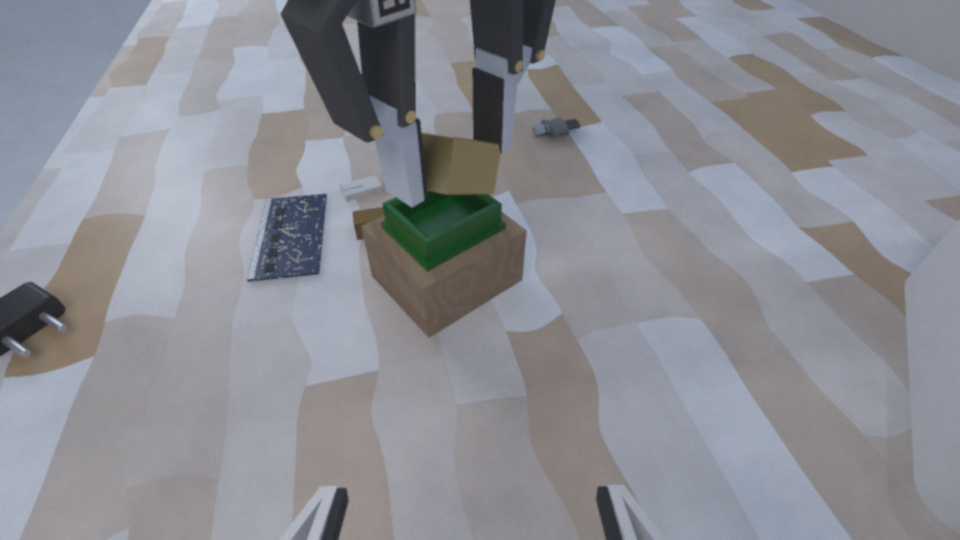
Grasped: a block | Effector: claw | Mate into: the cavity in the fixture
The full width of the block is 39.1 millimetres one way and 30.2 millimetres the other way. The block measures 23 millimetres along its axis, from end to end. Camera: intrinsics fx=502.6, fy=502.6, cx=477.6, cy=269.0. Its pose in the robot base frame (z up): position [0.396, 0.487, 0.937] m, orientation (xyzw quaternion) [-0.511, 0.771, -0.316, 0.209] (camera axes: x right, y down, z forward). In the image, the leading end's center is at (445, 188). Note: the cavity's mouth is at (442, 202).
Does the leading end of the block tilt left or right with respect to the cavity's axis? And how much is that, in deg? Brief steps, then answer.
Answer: Leading end at (445, 188)
20 mm back along its center line: (450, 144)
If it were straight, that would be at (442, 151)
The difference has a component of 8.5 px right
At about 2.26 px/mm, that's 8.5 / 2.26 = 3.8 mm
Its upper end leans asin(3.8 / 20) = 11° that way, so its leading end points left
So: 11° left
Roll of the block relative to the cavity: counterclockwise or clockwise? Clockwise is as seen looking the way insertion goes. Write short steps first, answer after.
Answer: Across its leading end, its midline runs from (420, 183) to (471, 194)
Matched to the cavity, that would run from (426, 183) to (465, 194)
So it's rolled about 16° counterclockwise
So: Counterclockwise
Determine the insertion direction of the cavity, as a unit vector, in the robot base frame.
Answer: [0.00, 0.00, -1.00]
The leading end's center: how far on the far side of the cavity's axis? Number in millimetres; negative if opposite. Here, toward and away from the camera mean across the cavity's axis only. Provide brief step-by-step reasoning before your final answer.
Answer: Leading end at (445, 188), cavity at (442, 202)
Gap along the axis ≈ 26.5 mm
Pushed straight in, it lands at (447, 232)
Its miss has a component of 29.5 px toward the camera
Scale that way ≈ 1.24 px/mm
Offset = 29.5 / 1.24 = 23.8 mm
So: -23.8
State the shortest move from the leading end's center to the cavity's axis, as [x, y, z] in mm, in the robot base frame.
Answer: [23.2, -5.6, 0.0]
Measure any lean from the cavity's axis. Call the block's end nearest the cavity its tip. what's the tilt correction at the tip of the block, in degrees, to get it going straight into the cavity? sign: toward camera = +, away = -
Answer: -31°
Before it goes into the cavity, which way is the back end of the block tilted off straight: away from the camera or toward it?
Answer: The back end is tilted 31° away from the camera.
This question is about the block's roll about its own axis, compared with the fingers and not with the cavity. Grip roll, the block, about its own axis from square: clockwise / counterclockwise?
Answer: Counterclockwise
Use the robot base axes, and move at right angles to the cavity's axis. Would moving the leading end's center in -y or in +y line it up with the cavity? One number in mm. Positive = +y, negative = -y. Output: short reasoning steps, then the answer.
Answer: Move right ≈ -1.9 mm, along [-0.31, -0.95, 0.00]
Move away from the camera ≈ 23.8 mm, along [0.95, -0.31, 0.00]
y: -1.9 × -0.95 + 23.8 × -0.31 = -5.6 mm
So: -5.6
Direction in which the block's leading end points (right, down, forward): [-0.14, 0.96, 0.24]
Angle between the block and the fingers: 32°
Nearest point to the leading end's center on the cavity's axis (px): (439, 160)
